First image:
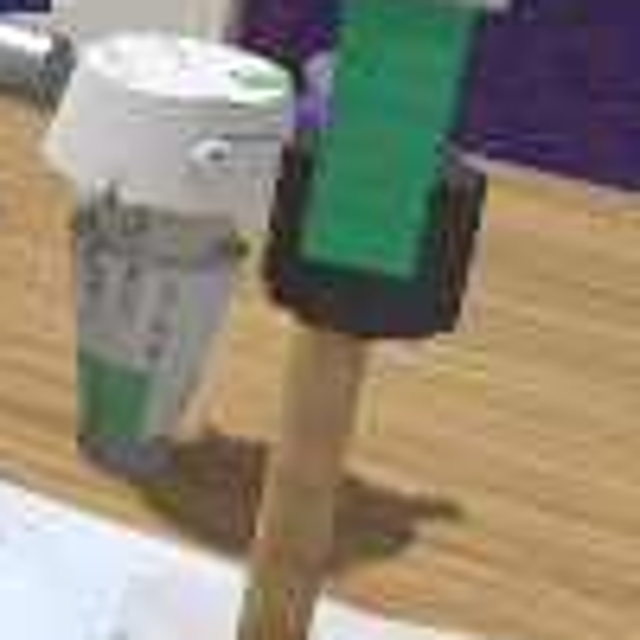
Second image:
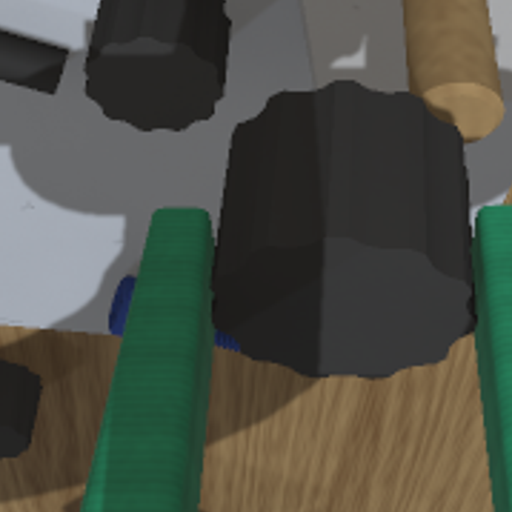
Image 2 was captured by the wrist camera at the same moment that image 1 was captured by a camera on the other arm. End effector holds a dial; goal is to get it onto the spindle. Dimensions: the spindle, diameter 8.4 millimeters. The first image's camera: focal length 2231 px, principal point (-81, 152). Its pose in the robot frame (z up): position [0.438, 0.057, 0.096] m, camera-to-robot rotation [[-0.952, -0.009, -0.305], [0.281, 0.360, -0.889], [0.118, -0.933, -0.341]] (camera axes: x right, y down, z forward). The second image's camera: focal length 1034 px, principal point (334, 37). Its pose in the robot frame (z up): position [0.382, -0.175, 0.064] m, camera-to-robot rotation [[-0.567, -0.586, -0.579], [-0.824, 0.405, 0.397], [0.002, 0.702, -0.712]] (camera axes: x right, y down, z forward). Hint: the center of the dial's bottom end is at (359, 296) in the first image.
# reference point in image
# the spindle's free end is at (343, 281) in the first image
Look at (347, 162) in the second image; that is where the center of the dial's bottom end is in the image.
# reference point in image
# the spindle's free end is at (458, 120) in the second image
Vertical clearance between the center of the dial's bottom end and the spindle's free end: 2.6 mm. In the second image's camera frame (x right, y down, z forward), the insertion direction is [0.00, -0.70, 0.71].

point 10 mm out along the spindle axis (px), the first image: (359, 198)
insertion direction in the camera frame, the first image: [-0.12, 0.93, 0.34]
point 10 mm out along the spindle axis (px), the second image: (468, 213)
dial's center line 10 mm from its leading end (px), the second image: (343, 258)
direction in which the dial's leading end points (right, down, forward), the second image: [0.04, -0.70, 0.71]
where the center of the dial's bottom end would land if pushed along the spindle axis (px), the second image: (347, 139)
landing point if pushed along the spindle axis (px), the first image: (354, 319)
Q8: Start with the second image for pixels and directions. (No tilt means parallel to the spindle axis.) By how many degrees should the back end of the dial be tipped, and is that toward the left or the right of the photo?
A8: 2°, toward the right.
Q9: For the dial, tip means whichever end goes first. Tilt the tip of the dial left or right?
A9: Left
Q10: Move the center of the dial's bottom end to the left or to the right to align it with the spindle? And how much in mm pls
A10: 10 mm right
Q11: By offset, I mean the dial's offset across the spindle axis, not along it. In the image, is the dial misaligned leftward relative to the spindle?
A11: Yes
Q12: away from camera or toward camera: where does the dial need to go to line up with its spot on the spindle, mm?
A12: toward camera, 2 mm
